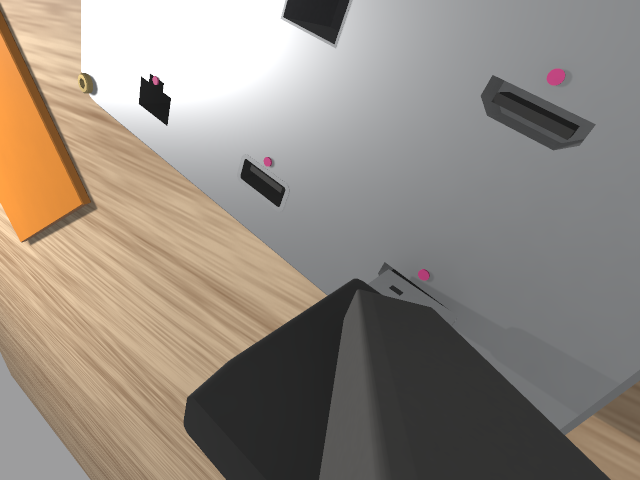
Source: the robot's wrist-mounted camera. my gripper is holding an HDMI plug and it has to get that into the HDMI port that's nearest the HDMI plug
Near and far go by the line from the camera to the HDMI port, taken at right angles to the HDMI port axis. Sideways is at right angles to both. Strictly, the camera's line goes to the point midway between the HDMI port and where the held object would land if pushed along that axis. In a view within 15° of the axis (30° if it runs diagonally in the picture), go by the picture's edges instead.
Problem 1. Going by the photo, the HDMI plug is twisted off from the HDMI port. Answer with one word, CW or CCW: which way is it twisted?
CCW
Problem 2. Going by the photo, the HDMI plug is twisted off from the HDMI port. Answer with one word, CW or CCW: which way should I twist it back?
CW
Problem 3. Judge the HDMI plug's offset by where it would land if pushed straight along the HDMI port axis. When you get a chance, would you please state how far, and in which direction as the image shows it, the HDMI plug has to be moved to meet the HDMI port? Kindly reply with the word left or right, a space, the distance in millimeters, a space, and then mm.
left 2 mm
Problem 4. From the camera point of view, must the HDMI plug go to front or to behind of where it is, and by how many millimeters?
To behind, 1 mm
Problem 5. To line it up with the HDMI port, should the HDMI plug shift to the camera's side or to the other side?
the other side
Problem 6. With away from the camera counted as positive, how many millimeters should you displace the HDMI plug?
1 mm
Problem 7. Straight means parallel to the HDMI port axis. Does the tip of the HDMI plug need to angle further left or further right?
Further left
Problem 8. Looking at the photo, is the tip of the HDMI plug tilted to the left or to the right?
To the right.
